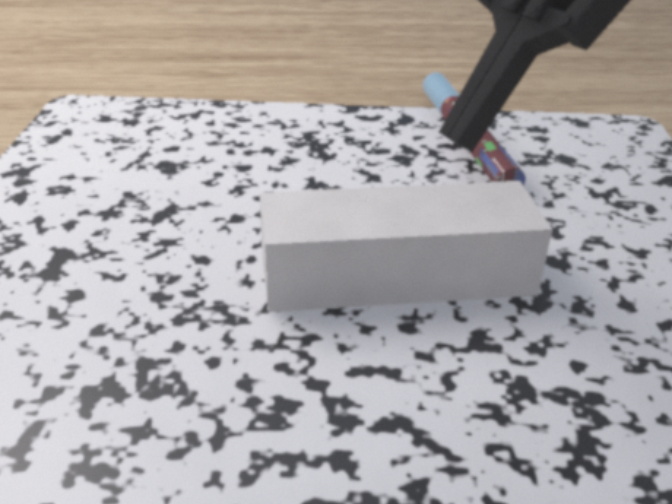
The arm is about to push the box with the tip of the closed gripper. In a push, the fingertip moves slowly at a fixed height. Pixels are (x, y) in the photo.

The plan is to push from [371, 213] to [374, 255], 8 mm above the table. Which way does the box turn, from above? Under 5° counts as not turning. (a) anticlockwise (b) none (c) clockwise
a
